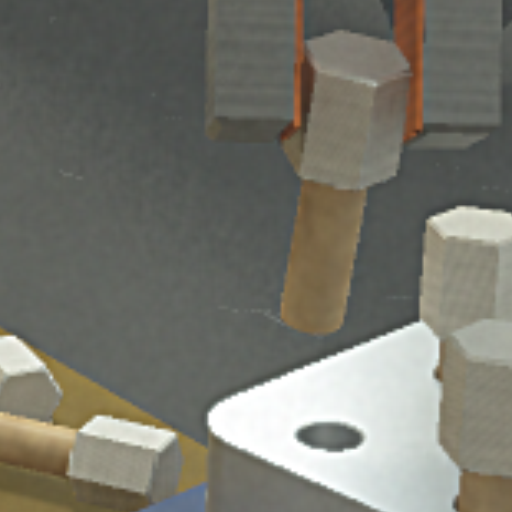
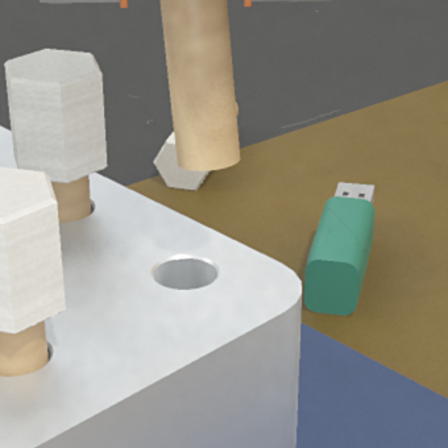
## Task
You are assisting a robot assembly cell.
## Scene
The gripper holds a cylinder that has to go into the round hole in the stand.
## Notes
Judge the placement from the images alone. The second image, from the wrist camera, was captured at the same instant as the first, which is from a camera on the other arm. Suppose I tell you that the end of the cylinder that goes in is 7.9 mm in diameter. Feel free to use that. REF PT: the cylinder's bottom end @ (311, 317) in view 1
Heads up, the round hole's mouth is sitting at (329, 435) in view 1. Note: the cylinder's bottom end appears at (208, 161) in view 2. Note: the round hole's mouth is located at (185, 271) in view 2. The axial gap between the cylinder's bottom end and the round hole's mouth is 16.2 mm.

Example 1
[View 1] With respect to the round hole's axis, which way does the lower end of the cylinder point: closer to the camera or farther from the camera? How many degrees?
8 deg farther

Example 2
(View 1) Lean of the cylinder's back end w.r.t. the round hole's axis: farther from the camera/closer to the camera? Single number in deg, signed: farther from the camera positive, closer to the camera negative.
-8

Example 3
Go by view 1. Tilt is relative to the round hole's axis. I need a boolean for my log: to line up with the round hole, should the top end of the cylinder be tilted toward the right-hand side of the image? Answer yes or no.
no

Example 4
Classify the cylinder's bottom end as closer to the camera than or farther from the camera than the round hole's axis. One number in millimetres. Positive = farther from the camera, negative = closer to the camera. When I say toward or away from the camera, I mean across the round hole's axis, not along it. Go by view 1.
-0.2
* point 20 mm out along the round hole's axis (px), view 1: (339, 289)
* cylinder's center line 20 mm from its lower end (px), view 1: (336, 176)
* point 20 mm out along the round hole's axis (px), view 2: (182, 132)
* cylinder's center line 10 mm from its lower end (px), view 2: (201, 82)
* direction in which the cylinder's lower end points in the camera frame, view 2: [0.09, 0.91, 0.41]
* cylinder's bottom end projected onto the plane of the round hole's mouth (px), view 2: (209, 272)
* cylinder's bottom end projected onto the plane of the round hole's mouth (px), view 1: (304, 434)
